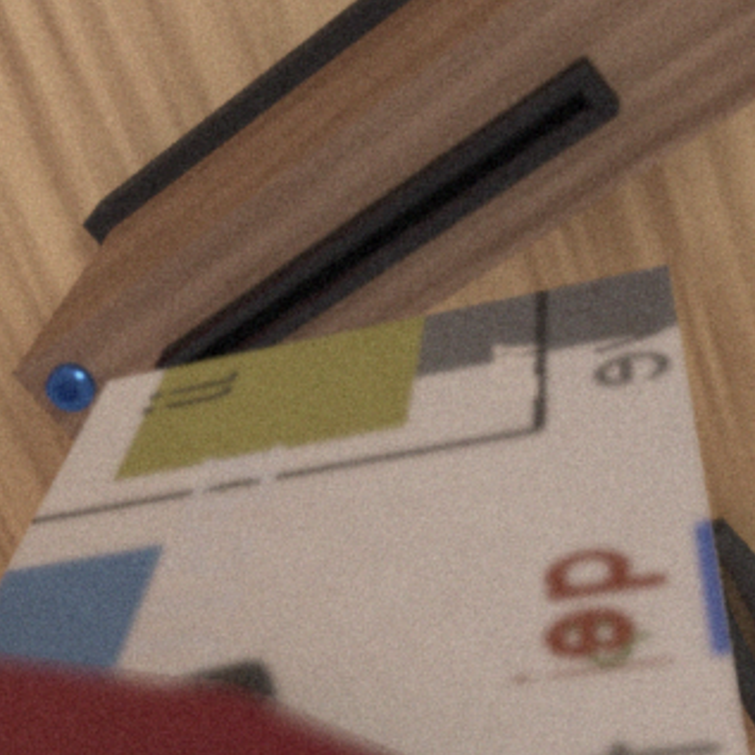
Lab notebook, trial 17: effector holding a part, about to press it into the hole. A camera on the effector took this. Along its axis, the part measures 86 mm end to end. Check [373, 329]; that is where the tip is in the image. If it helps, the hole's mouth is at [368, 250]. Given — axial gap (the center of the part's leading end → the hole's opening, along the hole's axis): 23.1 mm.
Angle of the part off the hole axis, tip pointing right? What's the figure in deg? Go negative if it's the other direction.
-1
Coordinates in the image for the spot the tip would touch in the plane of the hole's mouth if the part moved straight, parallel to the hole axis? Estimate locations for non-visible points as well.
[402, 230]
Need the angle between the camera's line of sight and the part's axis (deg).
27
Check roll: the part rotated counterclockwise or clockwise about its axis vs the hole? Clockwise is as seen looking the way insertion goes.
Clockwise
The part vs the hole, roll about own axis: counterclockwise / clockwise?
Clockwise
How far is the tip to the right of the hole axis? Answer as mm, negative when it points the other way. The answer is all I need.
2.8
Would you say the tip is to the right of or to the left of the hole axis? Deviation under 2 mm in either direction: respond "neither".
Right
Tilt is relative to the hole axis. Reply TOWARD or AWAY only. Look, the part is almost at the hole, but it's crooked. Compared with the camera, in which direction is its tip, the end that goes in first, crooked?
AWAY
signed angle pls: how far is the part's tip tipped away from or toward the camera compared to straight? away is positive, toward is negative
+2°
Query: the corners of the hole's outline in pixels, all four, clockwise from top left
[183, 368], [573, 100], [583, 113], [193, 378]
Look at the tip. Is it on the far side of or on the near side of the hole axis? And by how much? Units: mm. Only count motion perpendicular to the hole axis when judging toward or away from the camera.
3.4 mm to the near side
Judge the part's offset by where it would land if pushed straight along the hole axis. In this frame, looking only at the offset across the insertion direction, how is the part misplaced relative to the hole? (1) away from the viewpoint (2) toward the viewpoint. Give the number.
2
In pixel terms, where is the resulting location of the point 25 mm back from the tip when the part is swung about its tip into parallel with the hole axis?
[332, 472]
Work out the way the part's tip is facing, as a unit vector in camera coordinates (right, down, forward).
[0.20, -0.45, 0.87]
